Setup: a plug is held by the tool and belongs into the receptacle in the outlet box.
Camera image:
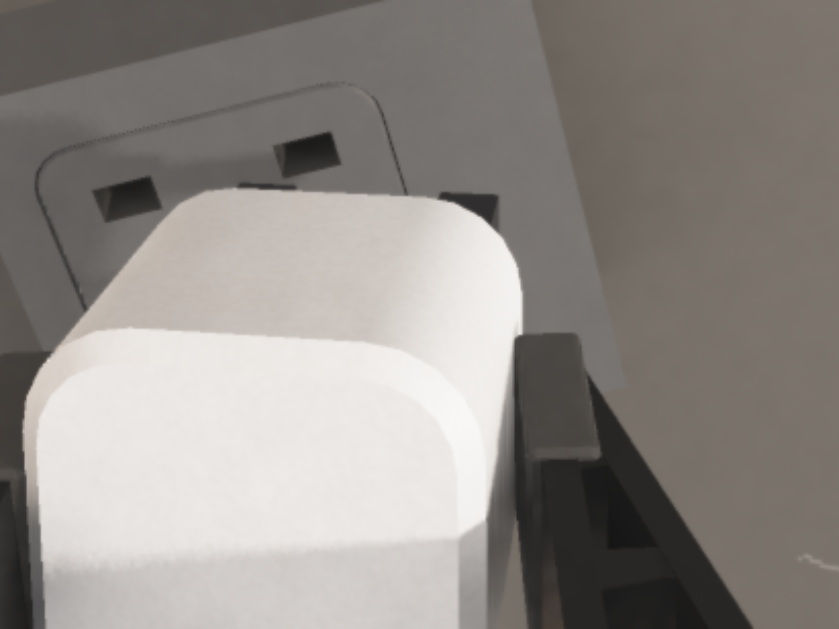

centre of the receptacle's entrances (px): (240, 241)
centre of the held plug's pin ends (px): (370, 287)
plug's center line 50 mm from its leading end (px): (247, 572)
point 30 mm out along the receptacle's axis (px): (225, 422)
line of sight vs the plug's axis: 27.3°
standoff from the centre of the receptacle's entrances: 18 mm
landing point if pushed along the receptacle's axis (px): (366, 190)
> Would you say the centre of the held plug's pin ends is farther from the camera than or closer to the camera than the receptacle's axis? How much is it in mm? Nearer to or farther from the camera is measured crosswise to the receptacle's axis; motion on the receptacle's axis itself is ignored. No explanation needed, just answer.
closer, 7 mm
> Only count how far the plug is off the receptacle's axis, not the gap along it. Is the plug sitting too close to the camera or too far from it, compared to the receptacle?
Too close
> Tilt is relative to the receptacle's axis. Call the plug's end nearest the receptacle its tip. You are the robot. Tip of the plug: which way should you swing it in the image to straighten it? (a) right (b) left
b
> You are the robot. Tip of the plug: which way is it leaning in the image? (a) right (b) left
a
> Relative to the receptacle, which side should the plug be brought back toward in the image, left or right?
Left
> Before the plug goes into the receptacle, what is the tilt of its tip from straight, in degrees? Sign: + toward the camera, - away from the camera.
-13.1°
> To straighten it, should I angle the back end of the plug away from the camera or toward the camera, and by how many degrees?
Away from the camera, 13.1 degrees
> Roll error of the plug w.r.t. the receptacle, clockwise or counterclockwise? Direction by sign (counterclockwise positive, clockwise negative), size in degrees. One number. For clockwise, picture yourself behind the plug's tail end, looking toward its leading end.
-12.6
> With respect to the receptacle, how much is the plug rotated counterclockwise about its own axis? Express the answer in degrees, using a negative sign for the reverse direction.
-12.6
